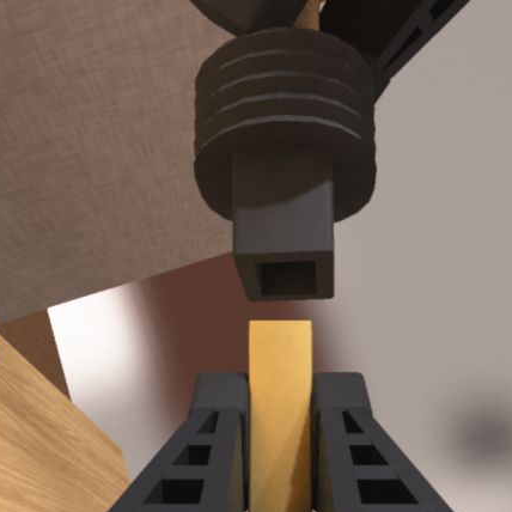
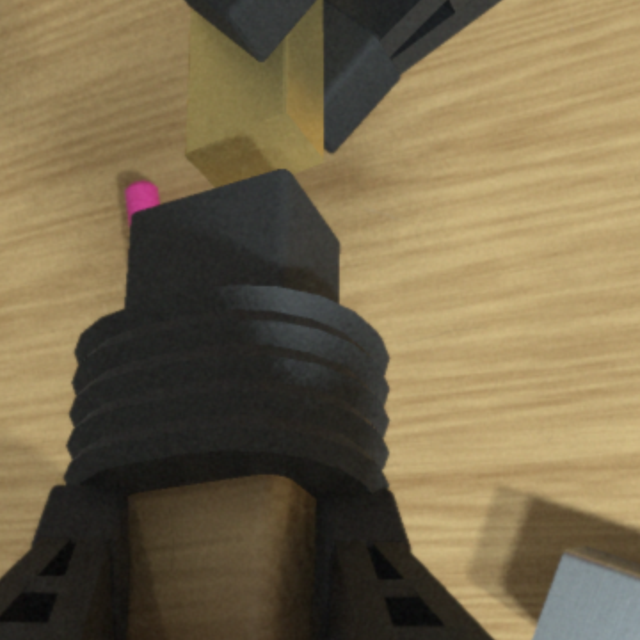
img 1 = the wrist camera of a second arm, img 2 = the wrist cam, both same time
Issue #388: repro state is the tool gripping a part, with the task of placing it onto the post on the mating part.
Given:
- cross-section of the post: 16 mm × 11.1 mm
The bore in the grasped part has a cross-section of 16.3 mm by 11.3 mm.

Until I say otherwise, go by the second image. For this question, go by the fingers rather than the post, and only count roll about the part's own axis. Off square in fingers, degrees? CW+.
-28°
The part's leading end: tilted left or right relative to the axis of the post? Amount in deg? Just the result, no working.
1° right
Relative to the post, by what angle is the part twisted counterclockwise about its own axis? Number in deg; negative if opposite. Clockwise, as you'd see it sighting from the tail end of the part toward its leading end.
-4
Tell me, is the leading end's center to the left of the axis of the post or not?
yes
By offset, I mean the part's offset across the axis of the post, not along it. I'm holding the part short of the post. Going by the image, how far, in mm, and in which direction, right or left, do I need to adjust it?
2 mm, right
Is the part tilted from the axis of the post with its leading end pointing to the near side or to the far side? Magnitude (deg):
1° to the near side
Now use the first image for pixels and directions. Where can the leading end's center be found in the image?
(287, 279)
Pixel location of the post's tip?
(280, 333)
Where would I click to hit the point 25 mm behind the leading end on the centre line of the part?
(286, 159)
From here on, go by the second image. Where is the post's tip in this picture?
(254, 158)
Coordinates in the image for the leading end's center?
(237, 228)
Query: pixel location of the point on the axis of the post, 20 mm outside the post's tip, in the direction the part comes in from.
(252, 287)
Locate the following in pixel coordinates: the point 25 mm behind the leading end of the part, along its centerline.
(229, 400)
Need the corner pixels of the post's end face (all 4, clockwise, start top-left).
(183, 154), (286, 111), (325, 161), (226, 199)
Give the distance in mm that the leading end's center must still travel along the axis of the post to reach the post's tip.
11 mm
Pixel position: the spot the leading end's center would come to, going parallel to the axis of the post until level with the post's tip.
(238, 157)
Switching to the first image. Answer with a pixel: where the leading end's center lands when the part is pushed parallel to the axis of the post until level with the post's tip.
(287, 336)
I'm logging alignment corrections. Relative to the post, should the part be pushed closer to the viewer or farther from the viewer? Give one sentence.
It should be pushed closer to the viewer.
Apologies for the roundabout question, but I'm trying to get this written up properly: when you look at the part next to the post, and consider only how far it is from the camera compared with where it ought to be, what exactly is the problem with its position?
It's too far from the camera
